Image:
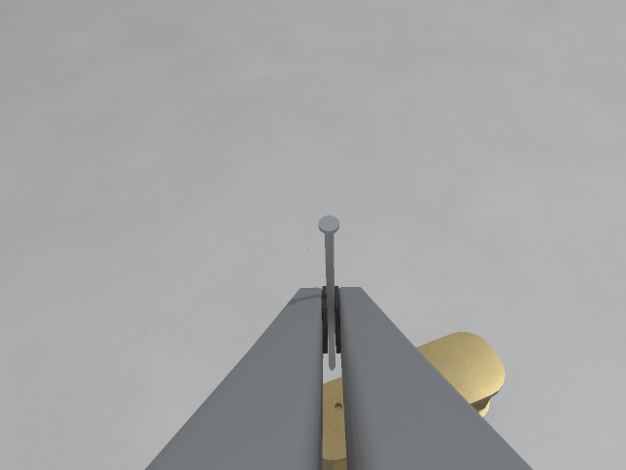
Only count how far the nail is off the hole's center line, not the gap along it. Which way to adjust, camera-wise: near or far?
Near.
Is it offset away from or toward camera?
Away
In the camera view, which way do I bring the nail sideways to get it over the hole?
To the right
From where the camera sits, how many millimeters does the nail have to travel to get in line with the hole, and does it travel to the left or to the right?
1.9 mm, to the right
